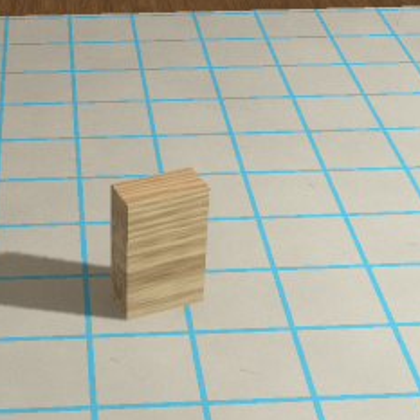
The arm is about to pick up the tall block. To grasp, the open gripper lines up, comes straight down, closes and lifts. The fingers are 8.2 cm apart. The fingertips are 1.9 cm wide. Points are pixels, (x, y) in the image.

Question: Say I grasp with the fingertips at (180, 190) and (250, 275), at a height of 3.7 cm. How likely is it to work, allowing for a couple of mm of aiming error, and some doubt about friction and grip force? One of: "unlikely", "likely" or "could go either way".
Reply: could go either way
